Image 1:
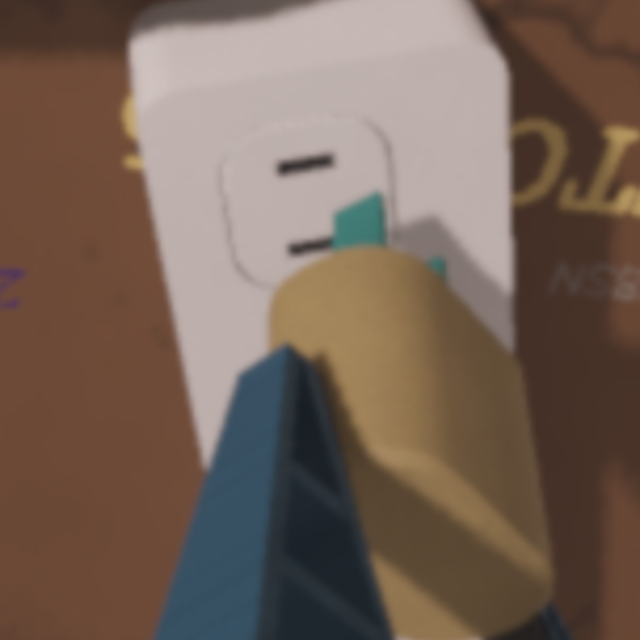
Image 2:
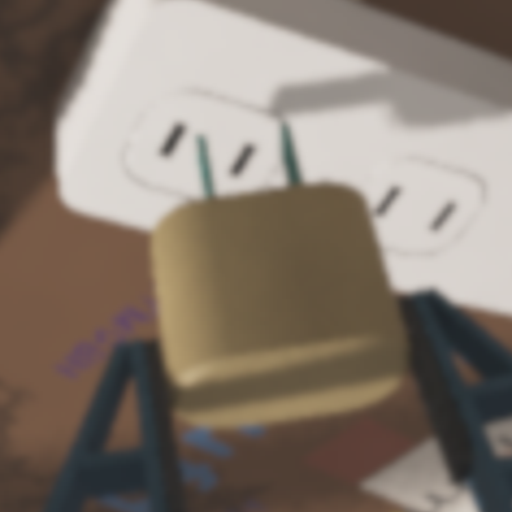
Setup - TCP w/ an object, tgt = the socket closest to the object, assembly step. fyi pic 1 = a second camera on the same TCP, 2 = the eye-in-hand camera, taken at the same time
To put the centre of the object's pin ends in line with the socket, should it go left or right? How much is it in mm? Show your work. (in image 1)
Tip at [389, 235], socket at [310, 206]
Gap along the axis ≈ 7.2 mm
Pushed straight in, it lands at [377, 198]
Its miss has a component of 66.0 px right
Scale that way ≈ 8.2 px/mm
Offset = 66.0 / 8.2 = 8.0 mm
Answer: Left, 8.0 mm
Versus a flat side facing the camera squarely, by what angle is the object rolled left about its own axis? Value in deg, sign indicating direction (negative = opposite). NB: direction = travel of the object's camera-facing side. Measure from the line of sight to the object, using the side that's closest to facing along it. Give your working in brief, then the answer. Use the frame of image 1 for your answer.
Across its tip, its midline runs from [367, 246] to [412, 224]
Square to the camera, that would run from [363, 236] to [416, 234]
So it's rolled about 31° left
Answer: 31
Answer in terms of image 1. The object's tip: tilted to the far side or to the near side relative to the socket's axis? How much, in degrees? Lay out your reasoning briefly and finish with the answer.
If it were straight, the object would be seen about 41° from end-on
It's seen about 44° from end-on
Its back end leans 44 - 41 = 3° to the far side, so its tip points to the near side
Answer: Near side, 3 deg
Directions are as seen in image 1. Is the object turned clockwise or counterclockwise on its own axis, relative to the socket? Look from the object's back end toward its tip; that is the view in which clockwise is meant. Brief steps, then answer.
Across its tip, its midline runs from [367, 246] to [412, 224]
Matched to the socket, that would run from [363, 237] to [416, 234]
So it's rolled about 31° counterclockwise
Answer: Counterclockwise
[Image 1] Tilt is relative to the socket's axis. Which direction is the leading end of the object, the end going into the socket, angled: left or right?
right
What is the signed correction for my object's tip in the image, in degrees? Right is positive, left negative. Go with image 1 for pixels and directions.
-10°
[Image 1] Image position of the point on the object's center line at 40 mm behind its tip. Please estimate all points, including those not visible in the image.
[408, 534]
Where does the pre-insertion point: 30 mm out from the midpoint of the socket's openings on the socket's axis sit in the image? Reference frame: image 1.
[358, 384]
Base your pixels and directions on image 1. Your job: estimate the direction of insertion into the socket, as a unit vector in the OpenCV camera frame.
[-0.10, -0.51, 0.85]
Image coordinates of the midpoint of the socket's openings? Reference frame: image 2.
[208, 150]
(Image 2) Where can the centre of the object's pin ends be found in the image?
[242, 140]
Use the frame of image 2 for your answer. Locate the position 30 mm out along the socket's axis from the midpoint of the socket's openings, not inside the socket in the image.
[240, 283]
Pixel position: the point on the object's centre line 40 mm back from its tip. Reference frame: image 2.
[289, 371]
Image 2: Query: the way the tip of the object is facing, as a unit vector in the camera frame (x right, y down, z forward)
[-0.09, -0.67, 0.74]
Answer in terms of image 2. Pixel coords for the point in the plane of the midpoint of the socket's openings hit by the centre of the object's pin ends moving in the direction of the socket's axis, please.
[234, 112]
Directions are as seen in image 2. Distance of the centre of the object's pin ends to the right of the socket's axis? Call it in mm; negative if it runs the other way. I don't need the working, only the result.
5.6
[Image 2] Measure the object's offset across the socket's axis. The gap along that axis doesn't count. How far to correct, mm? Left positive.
5.6 mm
